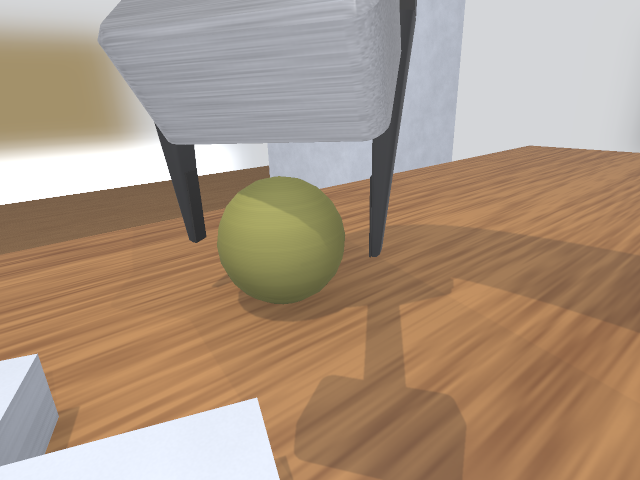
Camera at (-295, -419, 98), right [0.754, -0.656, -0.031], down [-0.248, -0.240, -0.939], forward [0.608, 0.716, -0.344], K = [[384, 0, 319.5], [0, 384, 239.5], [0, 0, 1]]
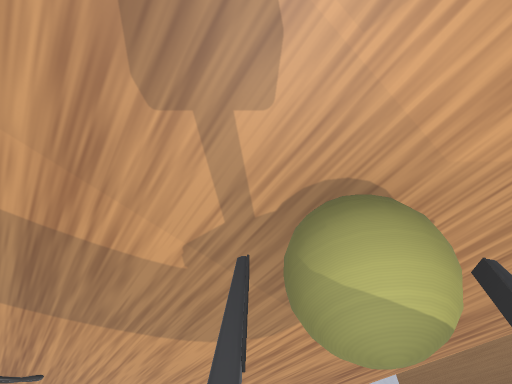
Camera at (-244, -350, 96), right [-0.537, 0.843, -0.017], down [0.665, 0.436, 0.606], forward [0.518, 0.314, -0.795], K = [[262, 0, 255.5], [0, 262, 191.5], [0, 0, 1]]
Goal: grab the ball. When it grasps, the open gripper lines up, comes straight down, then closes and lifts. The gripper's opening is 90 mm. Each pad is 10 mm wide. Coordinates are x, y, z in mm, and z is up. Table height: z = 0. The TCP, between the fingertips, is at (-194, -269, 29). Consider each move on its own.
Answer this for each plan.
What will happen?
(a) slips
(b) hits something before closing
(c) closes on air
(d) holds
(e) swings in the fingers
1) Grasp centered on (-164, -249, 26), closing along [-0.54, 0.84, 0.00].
a
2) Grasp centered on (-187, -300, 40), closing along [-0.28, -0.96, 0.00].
b
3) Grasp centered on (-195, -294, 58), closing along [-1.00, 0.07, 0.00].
c
